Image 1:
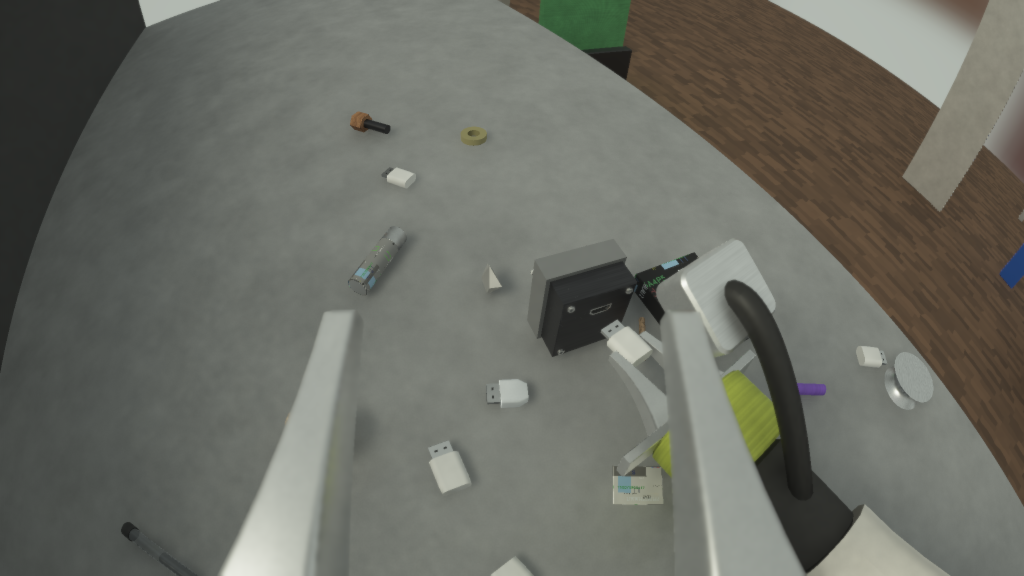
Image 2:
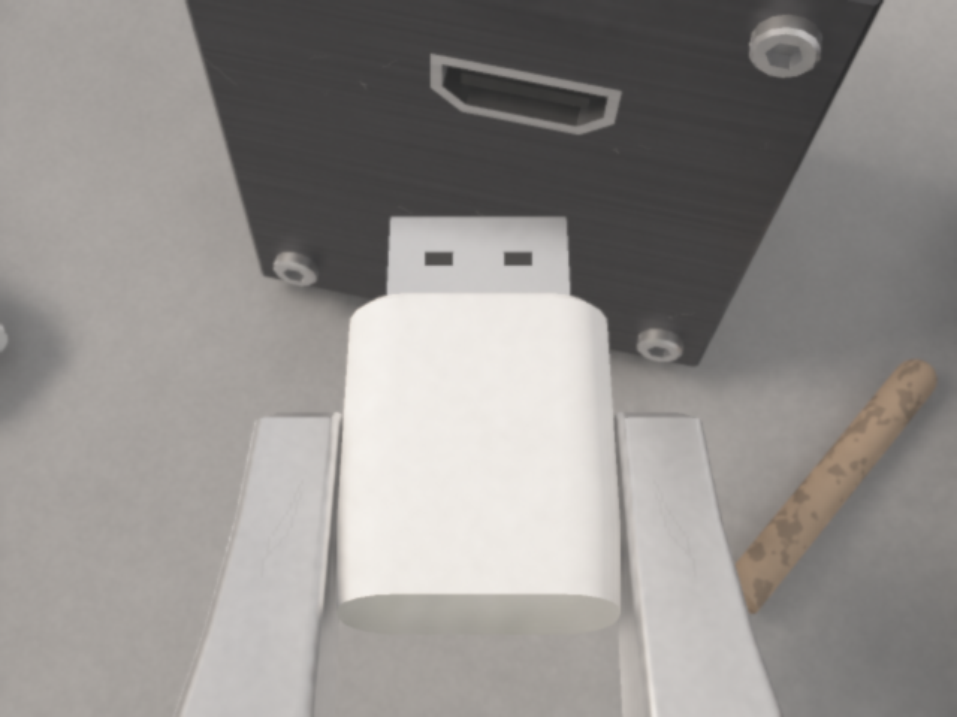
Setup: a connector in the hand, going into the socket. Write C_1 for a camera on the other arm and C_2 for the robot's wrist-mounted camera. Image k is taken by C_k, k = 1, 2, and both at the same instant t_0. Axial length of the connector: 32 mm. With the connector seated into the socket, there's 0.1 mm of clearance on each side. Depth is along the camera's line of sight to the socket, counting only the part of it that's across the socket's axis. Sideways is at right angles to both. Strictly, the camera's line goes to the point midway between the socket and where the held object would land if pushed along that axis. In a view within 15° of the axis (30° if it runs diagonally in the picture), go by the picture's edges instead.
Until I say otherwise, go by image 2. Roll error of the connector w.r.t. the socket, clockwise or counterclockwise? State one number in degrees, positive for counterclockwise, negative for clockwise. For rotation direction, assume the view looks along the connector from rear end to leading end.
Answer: 2.5
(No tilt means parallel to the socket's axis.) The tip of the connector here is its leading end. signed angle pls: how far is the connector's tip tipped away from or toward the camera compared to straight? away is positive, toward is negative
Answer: +5.2°
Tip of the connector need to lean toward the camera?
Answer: Yes
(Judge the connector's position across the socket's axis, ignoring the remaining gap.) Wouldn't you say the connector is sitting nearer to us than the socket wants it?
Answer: No
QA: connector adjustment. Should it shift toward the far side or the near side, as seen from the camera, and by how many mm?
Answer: Near side, 1.2 mm
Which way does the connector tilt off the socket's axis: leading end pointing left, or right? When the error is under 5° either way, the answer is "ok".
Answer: left
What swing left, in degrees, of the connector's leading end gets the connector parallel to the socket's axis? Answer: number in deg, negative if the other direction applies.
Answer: -11.7
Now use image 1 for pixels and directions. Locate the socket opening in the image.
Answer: (600, 309)
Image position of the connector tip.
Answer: (608, 326)
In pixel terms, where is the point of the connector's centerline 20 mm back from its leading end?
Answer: (629, 346)
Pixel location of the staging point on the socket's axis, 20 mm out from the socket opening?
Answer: (615, 332)
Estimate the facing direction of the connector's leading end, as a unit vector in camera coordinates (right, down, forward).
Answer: [-0.57, -0.61, 0.56]
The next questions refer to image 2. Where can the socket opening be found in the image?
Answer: (522, 98)
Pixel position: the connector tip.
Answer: (478, 231)
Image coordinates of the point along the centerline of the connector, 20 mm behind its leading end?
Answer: (478, 454)
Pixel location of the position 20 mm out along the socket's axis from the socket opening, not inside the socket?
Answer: (472, 296)
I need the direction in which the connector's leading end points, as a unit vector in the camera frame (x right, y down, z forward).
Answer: [0.00, -0.87, 0.49]
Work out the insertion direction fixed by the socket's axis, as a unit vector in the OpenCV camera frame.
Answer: [0.21, -0.88, 0.43]
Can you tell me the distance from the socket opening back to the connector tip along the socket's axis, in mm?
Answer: 13.4
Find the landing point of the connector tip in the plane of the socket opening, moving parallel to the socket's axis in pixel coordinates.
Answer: (511, 104)
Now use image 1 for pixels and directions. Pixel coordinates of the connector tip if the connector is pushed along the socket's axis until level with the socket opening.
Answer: (598, 311)
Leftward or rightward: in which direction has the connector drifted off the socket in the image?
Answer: Leftward
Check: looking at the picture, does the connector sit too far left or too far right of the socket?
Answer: Too far left
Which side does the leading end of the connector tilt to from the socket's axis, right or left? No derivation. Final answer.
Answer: left
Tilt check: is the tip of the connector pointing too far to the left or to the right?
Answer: left
